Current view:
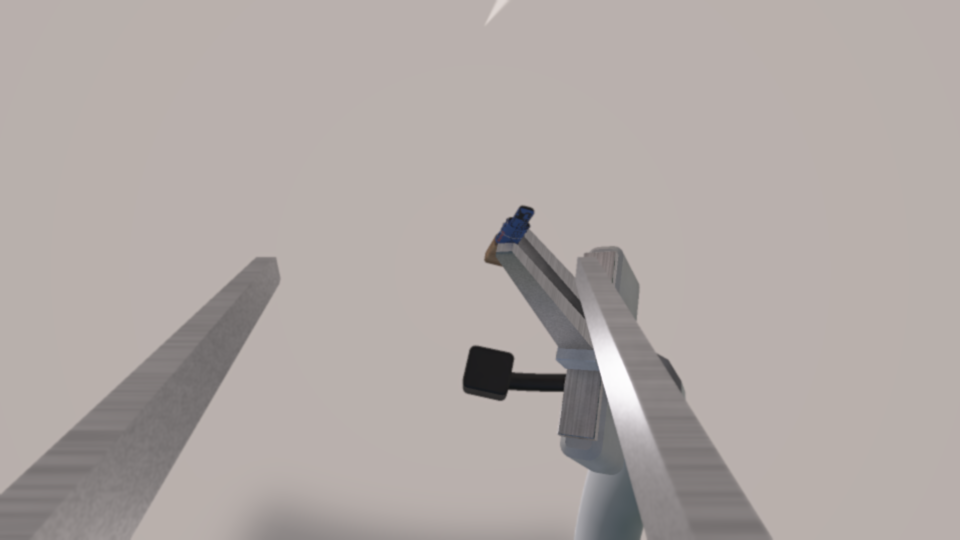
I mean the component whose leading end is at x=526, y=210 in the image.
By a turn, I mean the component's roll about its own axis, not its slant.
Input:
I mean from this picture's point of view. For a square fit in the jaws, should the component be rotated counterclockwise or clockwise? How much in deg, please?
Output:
clockwise, 3°
